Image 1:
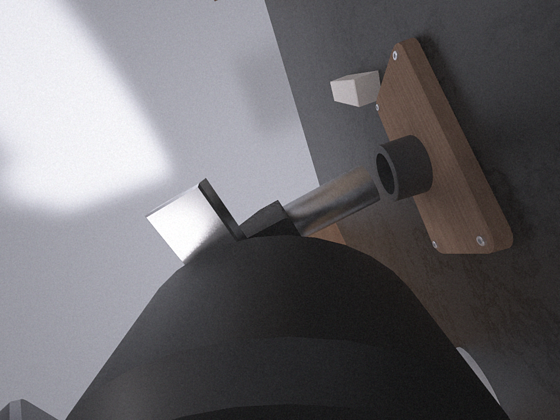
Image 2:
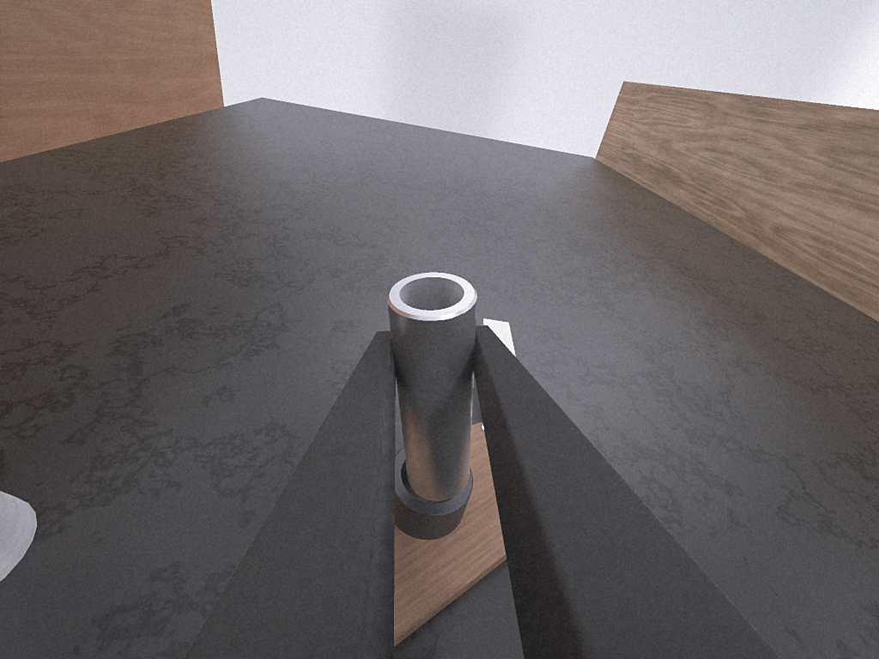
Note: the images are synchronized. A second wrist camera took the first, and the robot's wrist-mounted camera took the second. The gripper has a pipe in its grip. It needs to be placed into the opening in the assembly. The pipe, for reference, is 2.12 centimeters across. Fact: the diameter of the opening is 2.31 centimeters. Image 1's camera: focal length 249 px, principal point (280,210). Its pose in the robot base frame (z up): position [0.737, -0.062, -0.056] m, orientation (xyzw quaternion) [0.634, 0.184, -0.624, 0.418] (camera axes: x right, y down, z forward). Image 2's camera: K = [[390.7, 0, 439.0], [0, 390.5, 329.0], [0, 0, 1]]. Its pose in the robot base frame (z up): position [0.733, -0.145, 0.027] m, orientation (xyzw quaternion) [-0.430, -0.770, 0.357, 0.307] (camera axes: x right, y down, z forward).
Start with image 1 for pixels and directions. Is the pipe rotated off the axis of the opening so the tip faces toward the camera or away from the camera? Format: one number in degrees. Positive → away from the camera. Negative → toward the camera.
-2.6
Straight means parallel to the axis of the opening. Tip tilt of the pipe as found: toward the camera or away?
As found, the tip is tilted 2.6° toward the camera.
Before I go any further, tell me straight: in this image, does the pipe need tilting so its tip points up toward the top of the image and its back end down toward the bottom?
No
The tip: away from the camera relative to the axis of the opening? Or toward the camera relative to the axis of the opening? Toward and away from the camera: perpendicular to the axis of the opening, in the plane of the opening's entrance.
toward
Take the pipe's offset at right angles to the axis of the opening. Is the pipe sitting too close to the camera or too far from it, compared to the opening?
Too close
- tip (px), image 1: (369,182)
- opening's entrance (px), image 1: (384,174)
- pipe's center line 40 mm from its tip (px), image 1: (301,218)
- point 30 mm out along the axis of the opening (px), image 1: (330,191)
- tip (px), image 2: (438,471)
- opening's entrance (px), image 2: (431,474)
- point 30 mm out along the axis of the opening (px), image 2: (446,418)
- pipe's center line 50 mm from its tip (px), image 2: (434,360)
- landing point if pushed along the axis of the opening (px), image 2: (433,489)
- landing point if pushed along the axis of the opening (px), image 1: (389,176)
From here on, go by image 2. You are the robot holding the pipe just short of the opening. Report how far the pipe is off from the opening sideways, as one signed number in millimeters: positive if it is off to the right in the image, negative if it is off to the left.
+2 mm
